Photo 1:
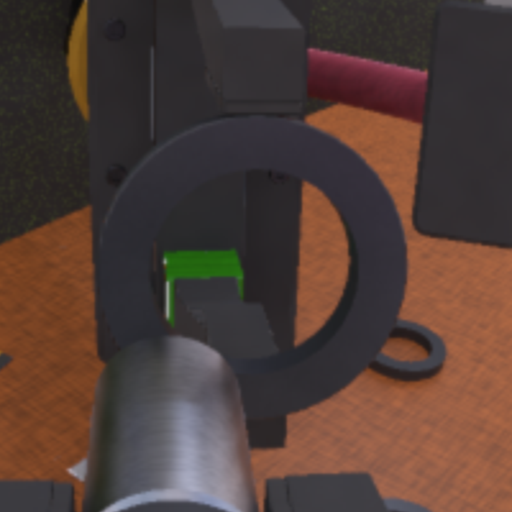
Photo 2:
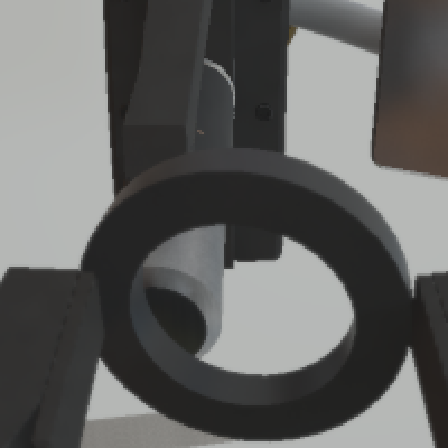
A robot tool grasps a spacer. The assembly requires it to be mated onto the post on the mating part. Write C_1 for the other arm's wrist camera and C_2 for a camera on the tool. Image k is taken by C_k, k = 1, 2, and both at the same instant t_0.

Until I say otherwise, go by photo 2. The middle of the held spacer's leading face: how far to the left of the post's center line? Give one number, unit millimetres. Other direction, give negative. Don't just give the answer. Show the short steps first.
Leading end at (248, 293), post at (157, 328)
Gap along the axis ≈ 7.4 mm
Pushed straight on, it lands at (247, 260)
Its miss has a component of 85.5 px to the right
Scale that way ≈ 7.48 px/mm
Offset = 85.5 / 7.48 = 11.4 mm
So: -11.4
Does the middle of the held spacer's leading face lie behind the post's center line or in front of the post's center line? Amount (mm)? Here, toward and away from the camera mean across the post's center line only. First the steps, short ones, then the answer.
Photo 2: leading end at (248, 293), post at (157, 328)
Photo 1: leading end at (255, 274), post at (167, 393)
Let g be the gap along the axis, d the offset away from photo 2's camera, and s the offset to the right in photo 2
s ≈ 11.4 mm
In photo 2 it looks -5.9 mm out along the axis: 0.61 g + 0.79 d - 0.07 s = -5.9
In photo 1 it looks 11.2 mm across the axis (right is positive): -1.0 d - 0.09 s = 11.2
Solving: g = 7.5 mm, d = -12.2 mm
So: in front, 12.2 mm
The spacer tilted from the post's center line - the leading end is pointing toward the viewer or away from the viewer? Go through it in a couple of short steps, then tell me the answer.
If it were straight, the spacer would be seen about 35° from end-on
It's seen about 37° from end-on
Its back end leans 37 - 35 = 2° away from the viewer, so its leading end points toward the viewer
So: toward
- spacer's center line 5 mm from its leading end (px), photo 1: (250, 265)
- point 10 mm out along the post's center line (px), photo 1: (166, 354)
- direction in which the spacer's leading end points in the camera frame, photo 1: [0.12, 0.28, -0.95]
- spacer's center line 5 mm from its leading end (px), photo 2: (241, 317)
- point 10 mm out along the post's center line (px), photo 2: (150, 375)
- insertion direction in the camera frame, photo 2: [-0.11, -0.38, 0.92]
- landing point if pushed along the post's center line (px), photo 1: (261, 299)
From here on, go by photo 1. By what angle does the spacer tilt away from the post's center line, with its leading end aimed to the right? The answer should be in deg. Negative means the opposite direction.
+2
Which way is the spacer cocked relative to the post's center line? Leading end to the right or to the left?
right
